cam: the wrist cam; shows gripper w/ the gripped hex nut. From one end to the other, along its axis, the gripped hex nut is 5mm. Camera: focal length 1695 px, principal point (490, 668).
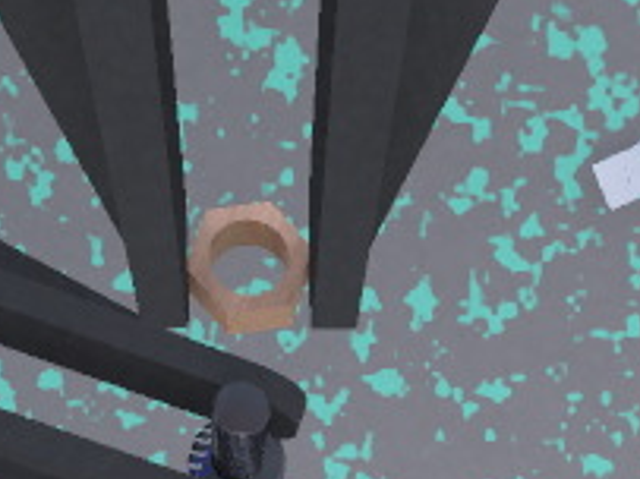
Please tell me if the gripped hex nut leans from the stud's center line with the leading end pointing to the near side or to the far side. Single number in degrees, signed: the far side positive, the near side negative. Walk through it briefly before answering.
Leading end at (249, 281)
10 mm back along its center line: (248, 232)
If it were straight, that would be at (253, 232)
The difference has a component of 0.4 px to the near side
At about 11.19 px/mm, that's 0.4 / 11.19 = 0.0 mm
Its back end leans asin(0.0 / 10) = 0° that way
Answer: 0
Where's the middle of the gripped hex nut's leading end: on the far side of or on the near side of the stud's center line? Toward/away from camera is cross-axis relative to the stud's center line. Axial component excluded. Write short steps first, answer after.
Leading end at (249, 281), stud at (241, 408)
Gap along the axis ≈ 23.3 mm
Pushed straight on, it lands at (241, 374)
Its miss has a component of 33.3 px to the far side
Scale that way ≈ 9.31 px/mm
Offset = 33.3 / 9.31 = 3.6 mm
Answer: Far side
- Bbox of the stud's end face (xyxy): [213, 381, 270, 435]
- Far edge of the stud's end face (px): (244, 381)
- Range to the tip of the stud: 17.6 cm
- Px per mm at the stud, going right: 10.0
